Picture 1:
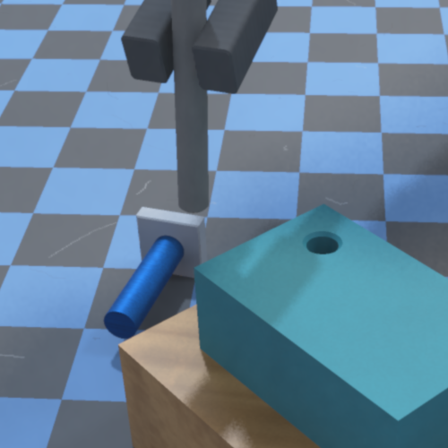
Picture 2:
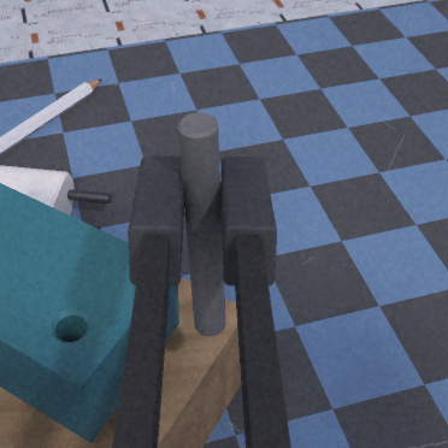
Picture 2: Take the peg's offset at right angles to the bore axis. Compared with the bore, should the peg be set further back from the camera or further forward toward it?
Further back

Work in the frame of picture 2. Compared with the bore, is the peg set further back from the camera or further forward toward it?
Further forward

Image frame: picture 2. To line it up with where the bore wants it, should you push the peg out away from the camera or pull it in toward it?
Push out

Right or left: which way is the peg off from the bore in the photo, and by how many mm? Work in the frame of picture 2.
Right, 35.6 mm

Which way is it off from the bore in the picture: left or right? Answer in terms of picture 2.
Right

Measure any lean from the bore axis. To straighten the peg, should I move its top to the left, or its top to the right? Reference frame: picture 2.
Top to the right
